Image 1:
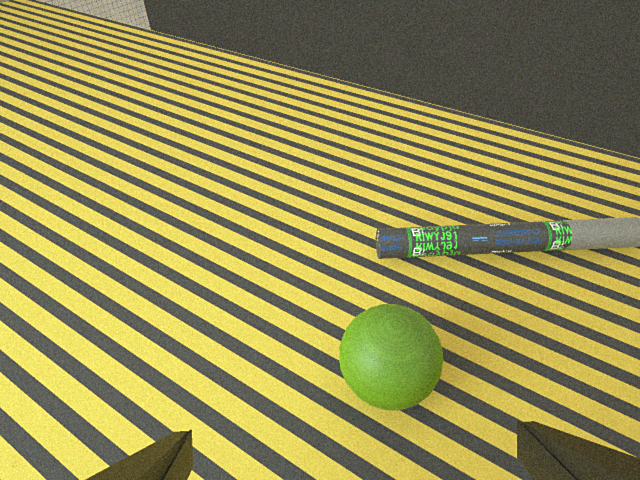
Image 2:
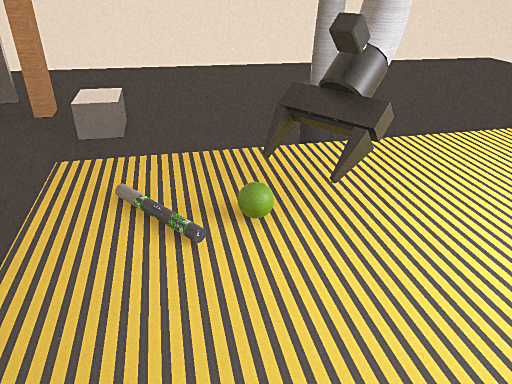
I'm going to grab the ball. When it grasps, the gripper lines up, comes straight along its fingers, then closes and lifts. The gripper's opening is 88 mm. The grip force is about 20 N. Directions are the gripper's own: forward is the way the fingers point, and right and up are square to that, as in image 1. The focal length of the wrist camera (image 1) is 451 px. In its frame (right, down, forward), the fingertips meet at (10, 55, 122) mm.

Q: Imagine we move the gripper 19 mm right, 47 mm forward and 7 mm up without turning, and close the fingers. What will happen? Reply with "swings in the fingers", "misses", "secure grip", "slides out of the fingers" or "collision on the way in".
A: secure grip
